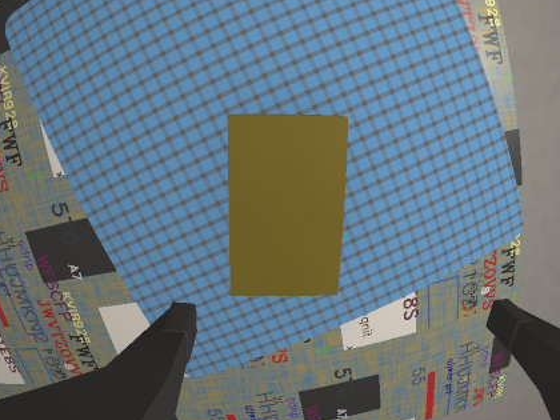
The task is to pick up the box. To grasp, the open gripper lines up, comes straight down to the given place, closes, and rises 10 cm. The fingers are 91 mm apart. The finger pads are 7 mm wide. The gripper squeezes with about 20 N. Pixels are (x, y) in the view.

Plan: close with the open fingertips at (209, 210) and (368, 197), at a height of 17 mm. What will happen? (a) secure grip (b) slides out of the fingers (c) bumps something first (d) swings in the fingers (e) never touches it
a
